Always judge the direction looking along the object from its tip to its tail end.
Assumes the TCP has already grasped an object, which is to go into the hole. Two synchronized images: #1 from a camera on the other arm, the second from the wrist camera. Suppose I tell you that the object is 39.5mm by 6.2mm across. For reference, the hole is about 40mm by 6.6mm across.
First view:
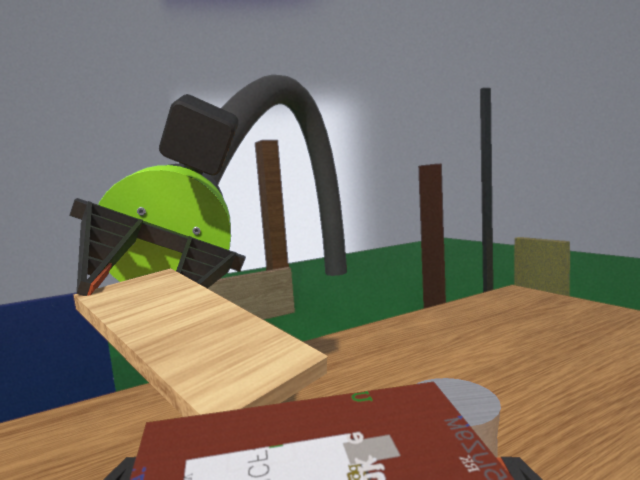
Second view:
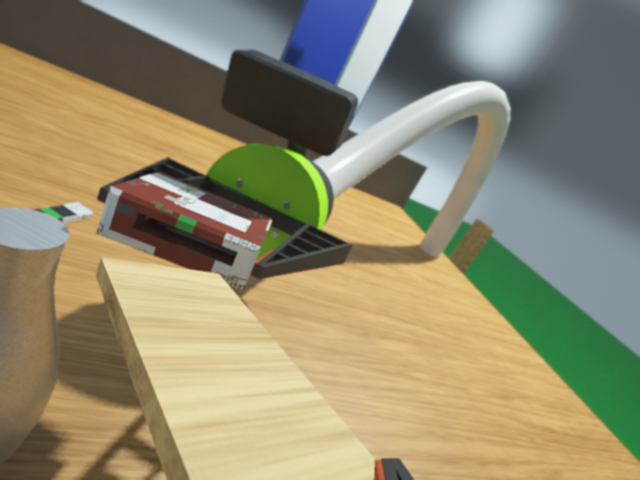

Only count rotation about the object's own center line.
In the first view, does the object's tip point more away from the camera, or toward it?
Toward
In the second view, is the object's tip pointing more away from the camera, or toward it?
Away
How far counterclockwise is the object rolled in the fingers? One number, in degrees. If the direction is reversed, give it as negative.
28
